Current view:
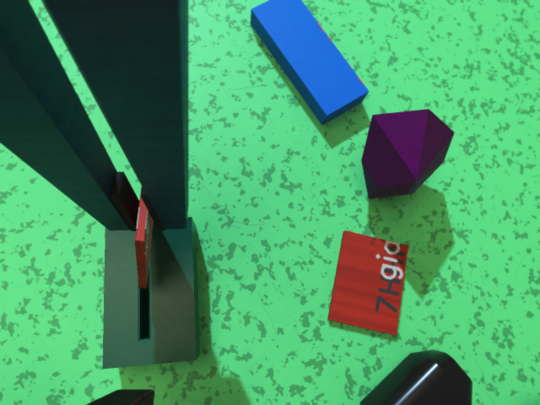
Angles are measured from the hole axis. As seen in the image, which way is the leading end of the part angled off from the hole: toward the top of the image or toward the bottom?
bottom
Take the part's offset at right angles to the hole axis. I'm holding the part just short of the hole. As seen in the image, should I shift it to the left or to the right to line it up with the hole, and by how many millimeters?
To the left, 0.7 mm
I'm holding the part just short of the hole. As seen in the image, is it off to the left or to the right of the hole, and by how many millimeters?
To the right, 0.7 mm
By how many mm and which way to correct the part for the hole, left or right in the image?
0.7 mm left
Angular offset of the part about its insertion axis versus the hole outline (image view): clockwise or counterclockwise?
clockwise
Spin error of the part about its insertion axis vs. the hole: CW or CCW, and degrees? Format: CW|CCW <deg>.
CW 4
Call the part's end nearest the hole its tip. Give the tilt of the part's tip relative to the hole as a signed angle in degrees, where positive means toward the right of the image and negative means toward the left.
-9°
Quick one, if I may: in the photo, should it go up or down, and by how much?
Down, 13.7 mm
